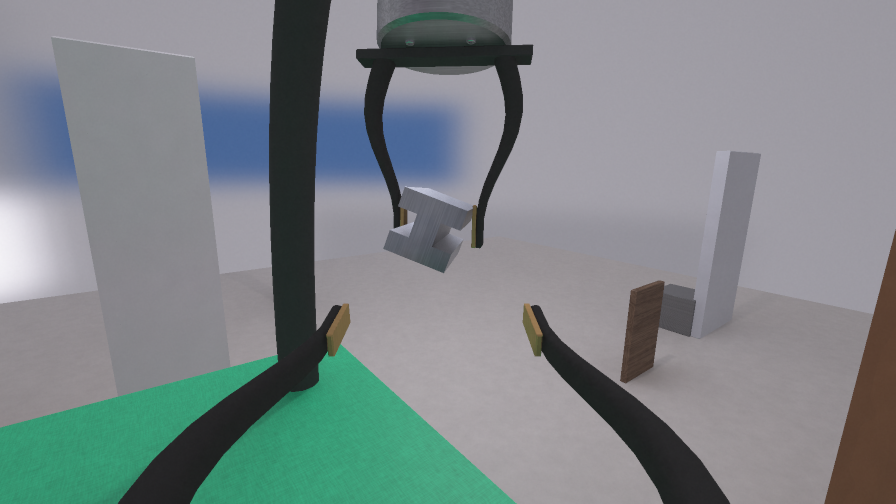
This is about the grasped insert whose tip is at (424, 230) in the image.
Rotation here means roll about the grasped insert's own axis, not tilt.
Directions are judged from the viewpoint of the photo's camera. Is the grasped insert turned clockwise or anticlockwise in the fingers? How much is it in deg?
20° clockwise
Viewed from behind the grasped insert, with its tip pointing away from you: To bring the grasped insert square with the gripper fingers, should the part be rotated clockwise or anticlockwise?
Clockwise
